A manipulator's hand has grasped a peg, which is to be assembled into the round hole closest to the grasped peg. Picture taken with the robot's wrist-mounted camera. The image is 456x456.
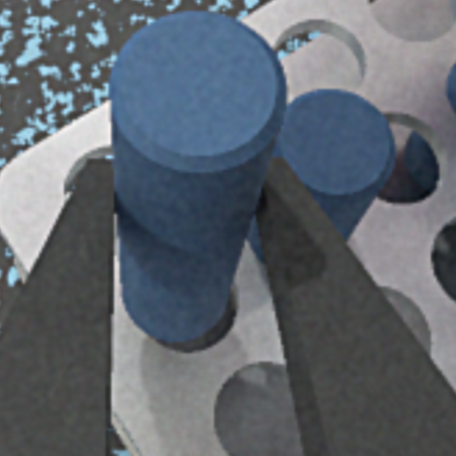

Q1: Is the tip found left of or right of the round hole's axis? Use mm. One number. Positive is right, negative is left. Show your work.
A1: Tip at (174, 289), round hole at (187, 299)
Gap along the axis ≈ 10.2 mm
Pushed straight in, it lands at (173, 300)
Its miss has a component of 14.1 px left
Scale that way ≈ 4.66 px/mm
Offset = 14.1 / 4.66 = 3.0 mm
Answer: -3.0
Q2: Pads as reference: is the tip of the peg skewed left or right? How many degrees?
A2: 0°
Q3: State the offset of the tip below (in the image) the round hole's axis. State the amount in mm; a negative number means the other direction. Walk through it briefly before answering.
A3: Tip at (174, 289), round hole at (187, 299)
Gap along the axis ≈ 10.2 mm
Pushed straight in, it lands at (173, 300)
Its miss has a component of 0.8 px down in the image
Scale that way ≈ 4.66 px/mm
Offset = 0.8 / 4.66 = 0.2 mm
Answer: 0.2
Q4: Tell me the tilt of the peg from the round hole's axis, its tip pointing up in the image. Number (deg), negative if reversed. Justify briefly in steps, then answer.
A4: Tip at (174, 289)
50 mm back along its center line: (183, 210)
If it were straight, that would be at (182, 219)
The difference has a component of 8.9 px up in the image
At about 5.94 px/mm, that's 8.9 / 5.94 = 1.5 mm
Its tail end leans asin(1.5 / 50) = 2° that way, so its tip points down in the image
Answer: -2
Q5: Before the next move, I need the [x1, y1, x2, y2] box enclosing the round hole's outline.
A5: [135, 248, 239, 352]
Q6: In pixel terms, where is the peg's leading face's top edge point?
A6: (173, 245)
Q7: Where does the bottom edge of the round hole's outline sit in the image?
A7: (188, 352)
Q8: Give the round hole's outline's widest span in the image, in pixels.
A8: 105 px
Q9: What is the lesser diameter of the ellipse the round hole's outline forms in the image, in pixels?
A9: 102 px
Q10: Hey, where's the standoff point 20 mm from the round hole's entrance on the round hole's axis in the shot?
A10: (191, 277)
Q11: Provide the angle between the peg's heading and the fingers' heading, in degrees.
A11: 49°
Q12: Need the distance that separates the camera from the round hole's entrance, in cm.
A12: 23.1 cm
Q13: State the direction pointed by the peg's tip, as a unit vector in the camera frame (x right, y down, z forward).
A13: [0.00, 0.44, 0.90]
